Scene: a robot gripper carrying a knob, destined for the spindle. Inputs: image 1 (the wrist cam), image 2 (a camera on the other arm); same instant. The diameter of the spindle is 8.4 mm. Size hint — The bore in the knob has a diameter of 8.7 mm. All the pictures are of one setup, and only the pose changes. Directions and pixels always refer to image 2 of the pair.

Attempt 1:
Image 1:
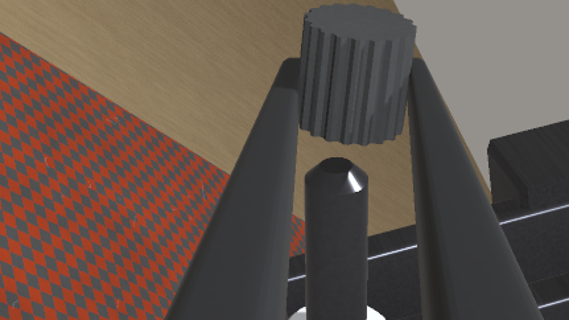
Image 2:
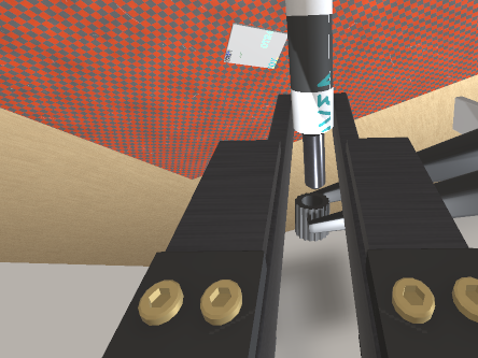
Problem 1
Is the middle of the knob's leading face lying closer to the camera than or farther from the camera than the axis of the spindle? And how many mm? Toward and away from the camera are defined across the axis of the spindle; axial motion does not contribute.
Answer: Closer, 2.0 mm

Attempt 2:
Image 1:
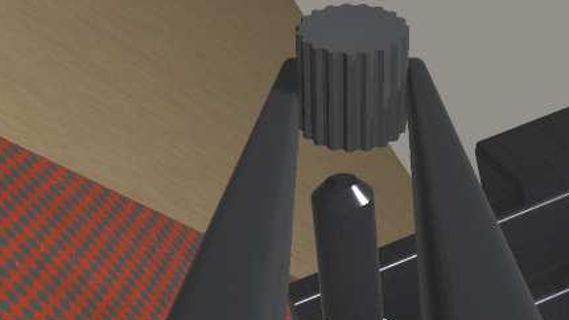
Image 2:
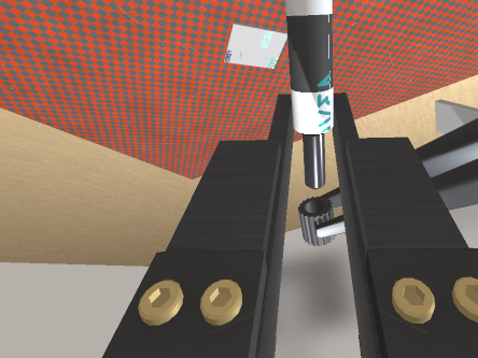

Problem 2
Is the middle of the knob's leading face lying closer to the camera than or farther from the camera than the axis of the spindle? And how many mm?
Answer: Closer, 2.3 mm

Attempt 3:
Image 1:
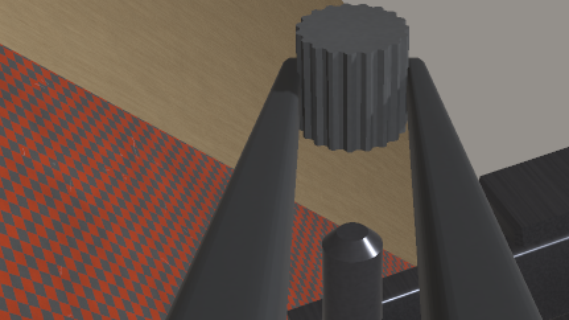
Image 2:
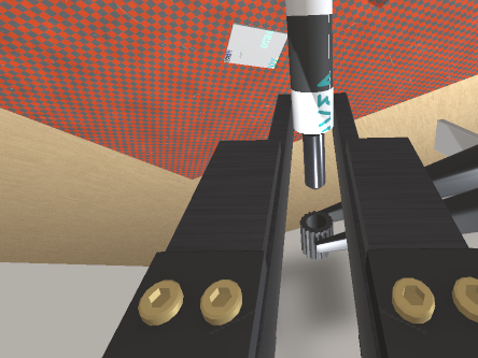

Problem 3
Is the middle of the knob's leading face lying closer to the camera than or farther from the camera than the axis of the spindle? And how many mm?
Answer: 0.0 mm

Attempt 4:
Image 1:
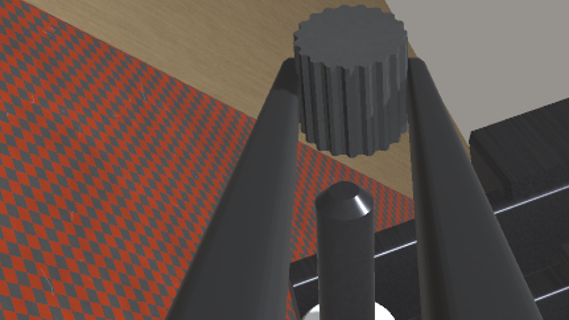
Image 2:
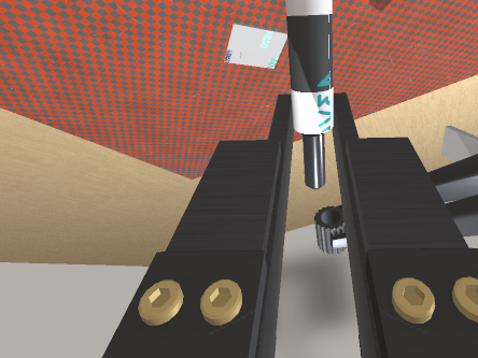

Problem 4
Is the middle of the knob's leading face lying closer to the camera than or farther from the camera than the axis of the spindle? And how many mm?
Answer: Farther, 0.5 mm
